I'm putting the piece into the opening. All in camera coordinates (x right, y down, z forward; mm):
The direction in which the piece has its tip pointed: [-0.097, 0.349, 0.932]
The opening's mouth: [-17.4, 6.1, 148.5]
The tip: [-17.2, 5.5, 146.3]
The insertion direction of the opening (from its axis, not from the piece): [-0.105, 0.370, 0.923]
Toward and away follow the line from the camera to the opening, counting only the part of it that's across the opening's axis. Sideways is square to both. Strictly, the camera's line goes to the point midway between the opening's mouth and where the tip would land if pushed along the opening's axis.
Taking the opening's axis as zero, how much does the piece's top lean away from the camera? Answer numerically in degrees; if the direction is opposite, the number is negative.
-1

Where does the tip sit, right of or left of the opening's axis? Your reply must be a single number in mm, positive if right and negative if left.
0

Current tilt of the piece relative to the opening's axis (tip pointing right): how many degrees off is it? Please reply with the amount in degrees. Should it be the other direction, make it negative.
1
